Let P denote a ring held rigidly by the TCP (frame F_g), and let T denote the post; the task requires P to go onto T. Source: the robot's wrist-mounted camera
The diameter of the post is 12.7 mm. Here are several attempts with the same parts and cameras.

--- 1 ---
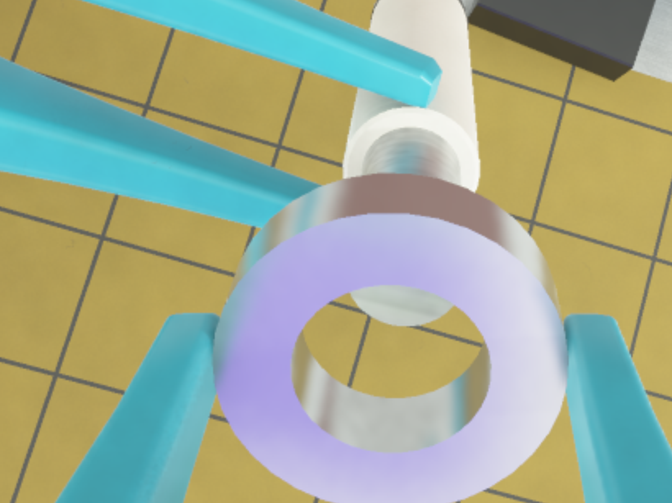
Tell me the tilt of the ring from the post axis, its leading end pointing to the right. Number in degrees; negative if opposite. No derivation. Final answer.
0
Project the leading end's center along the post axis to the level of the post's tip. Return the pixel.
[396, 288]
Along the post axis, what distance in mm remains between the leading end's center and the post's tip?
6.7 mm

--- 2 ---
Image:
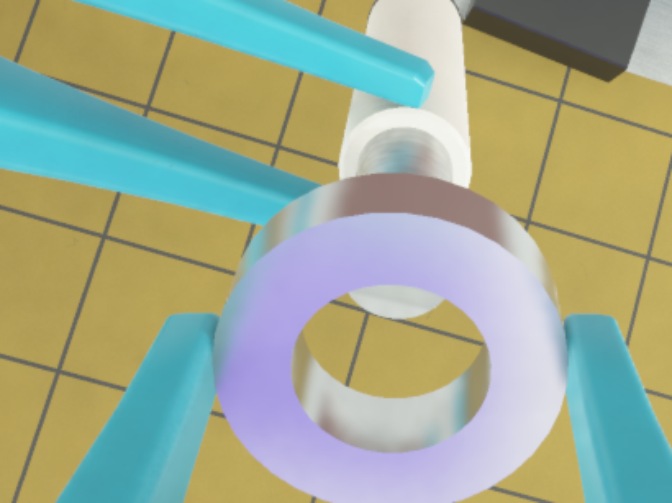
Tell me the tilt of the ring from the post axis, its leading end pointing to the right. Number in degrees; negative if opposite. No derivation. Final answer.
0
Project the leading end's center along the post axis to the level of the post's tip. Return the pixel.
[398, 269]
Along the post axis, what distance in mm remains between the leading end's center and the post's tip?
10.8 mm

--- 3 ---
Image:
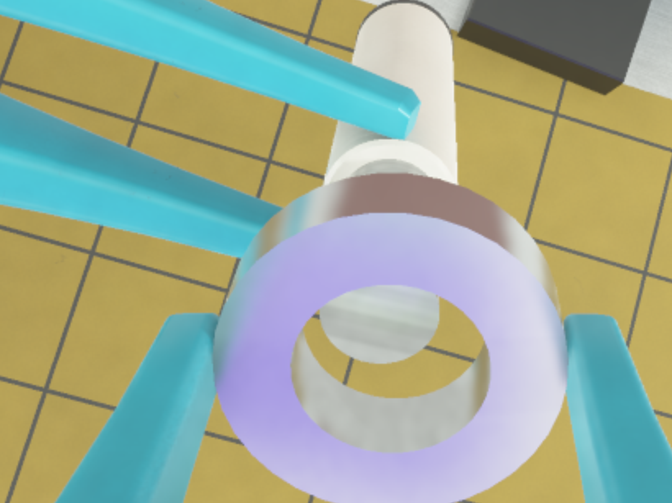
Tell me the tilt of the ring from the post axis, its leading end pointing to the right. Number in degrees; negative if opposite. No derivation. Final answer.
0
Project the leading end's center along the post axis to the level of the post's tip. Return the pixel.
[396, 296]
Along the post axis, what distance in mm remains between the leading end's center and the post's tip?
4.9 mm

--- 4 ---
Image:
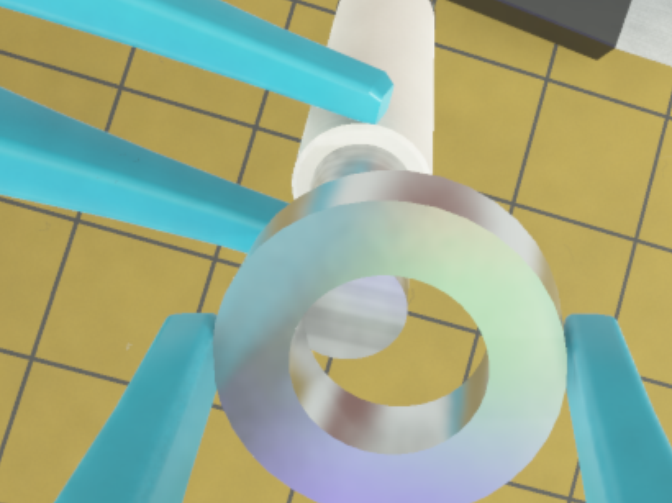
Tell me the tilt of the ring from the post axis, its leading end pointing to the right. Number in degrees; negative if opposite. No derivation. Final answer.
4
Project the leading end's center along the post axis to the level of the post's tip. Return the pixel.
[398, 310]
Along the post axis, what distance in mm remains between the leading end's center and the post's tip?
2.6 mm
